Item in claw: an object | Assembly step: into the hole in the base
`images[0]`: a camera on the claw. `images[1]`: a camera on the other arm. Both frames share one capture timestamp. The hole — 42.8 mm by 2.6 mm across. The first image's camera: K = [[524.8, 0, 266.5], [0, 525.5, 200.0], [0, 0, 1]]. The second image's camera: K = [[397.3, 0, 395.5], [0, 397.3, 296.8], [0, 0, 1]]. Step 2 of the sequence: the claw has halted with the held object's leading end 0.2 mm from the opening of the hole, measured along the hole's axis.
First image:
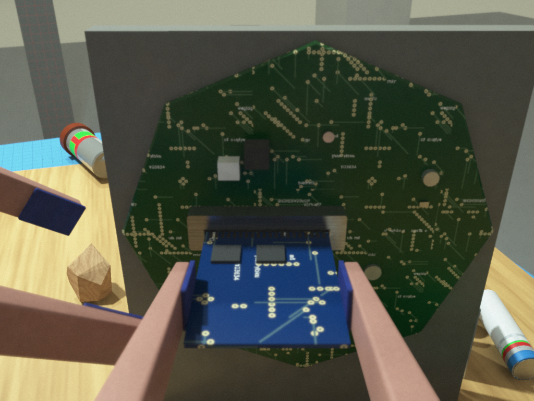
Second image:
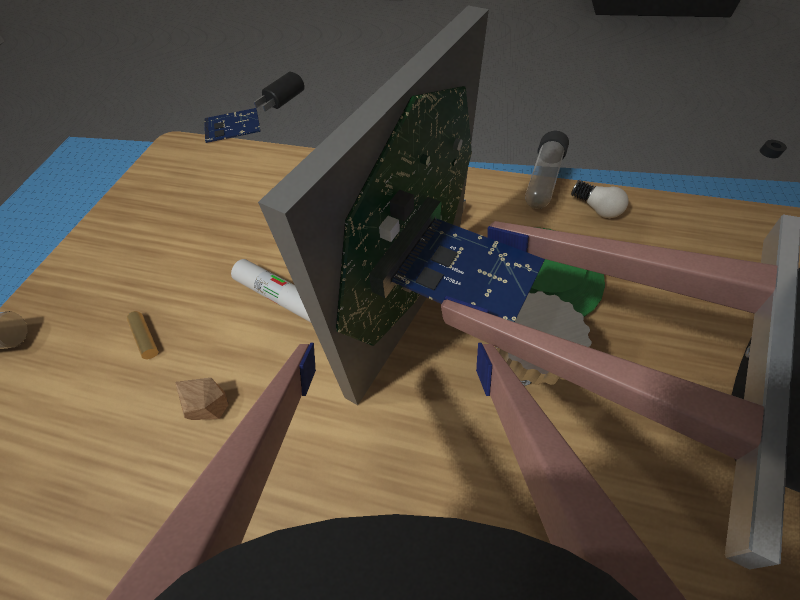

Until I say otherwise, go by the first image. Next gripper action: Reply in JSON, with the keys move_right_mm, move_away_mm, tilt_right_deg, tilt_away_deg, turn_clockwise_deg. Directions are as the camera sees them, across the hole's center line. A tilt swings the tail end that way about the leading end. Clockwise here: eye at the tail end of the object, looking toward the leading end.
{"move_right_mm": 0.0, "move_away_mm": 0.0, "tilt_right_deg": 0, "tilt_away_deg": 0, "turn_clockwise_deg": 0}

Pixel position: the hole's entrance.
(267, 233)

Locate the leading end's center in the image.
(267, 233)

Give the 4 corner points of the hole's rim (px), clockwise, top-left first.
(204, 230), (329, 230), (329, 236), (204, 236)

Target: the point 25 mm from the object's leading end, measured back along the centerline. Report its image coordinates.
(267, 277)

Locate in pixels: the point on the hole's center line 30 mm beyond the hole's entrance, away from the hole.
(267, 287)

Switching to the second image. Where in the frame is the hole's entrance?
(414, 248)

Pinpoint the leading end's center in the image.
(414, 248)

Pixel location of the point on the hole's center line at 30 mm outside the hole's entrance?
(474, 272)

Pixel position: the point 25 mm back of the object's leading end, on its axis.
(464, 268)

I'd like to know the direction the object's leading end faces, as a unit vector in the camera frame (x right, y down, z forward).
[-0.86, -0.40, 0.32]

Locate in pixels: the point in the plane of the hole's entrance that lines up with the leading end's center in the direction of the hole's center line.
(414, 248)

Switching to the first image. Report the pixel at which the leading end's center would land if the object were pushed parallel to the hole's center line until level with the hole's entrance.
(266, 233)
